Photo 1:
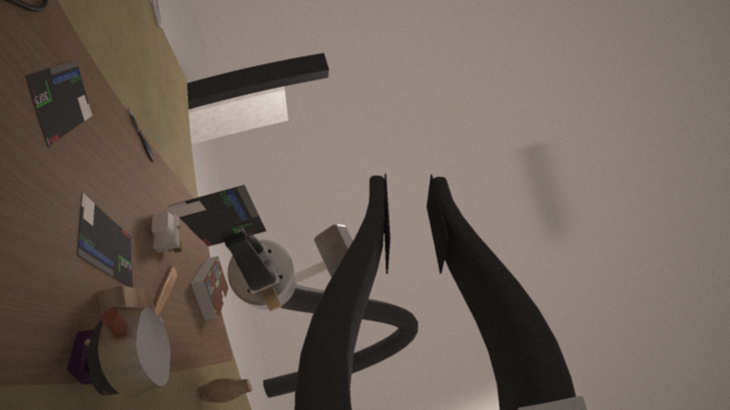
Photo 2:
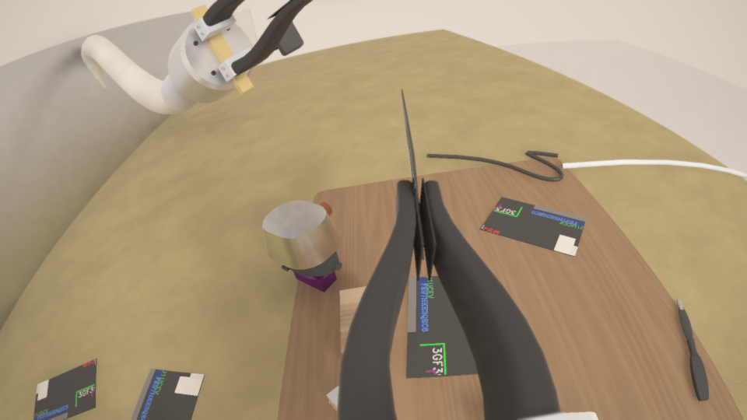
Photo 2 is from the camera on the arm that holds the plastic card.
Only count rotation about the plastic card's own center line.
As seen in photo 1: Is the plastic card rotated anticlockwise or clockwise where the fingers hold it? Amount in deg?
9 deg clockwise

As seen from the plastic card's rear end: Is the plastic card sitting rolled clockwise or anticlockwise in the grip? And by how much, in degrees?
9 deg anticlockwise

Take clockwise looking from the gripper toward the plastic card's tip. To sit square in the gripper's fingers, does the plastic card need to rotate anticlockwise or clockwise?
clockwise

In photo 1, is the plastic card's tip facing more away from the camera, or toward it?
toward
